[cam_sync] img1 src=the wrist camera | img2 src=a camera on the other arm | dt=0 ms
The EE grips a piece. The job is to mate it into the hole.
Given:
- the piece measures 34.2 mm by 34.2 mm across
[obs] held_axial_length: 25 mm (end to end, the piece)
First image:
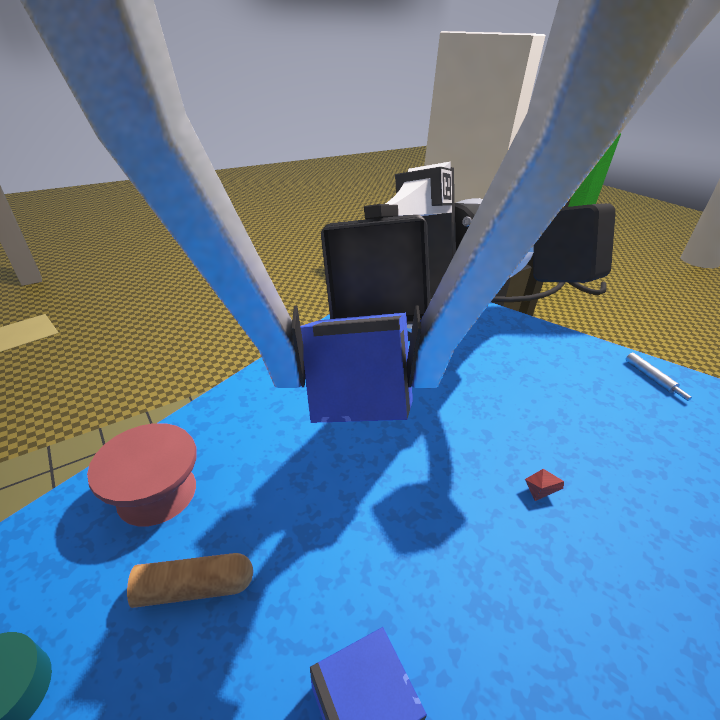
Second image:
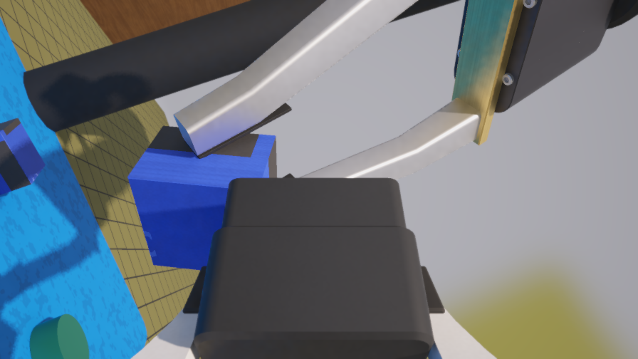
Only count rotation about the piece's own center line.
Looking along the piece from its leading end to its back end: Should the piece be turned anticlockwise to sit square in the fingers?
Yes
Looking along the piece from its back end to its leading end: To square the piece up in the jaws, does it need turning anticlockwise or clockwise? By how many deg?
Clockwise, 6°
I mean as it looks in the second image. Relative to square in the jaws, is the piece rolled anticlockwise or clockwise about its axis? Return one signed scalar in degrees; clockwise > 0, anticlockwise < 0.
6
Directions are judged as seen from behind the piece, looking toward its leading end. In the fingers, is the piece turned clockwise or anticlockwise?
Anticlockwise
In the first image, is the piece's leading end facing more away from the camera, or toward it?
Away
